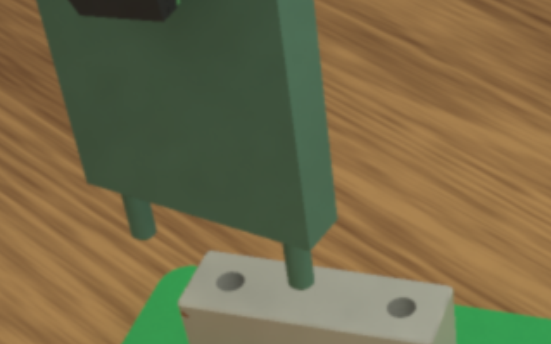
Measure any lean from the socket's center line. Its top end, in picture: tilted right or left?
right

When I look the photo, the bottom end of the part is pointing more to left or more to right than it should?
left

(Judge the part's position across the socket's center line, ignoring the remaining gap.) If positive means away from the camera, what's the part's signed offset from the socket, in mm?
+4.1 mm

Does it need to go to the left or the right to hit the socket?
right

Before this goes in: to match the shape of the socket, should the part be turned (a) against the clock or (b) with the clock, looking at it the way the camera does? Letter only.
a

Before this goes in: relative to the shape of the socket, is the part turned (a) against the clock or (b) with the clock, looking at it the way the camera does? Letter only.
b

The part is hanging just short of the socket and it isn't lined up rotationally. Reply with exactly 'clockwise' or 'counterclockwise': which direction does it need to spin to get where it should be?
counterclockwise
